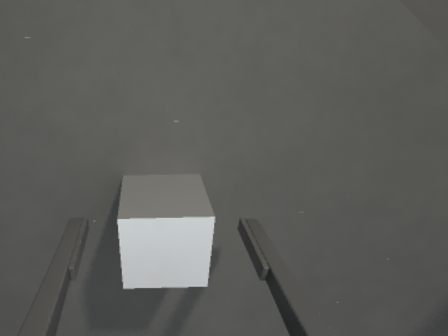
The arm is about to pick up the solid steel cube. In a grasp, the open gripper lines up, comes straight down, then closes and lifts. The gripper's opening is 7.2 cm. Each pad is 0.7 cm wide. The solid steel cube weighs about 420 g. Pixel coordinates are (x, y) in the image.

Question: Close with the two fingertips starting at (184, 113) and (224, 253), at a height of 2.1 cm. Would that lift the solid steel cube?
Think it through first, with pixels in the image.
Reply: Way in: clear.
The fingers overlap it by 1.7 cm from their tips.
They only catch its edge, so the first finger pushes it aside.
Answer: No.
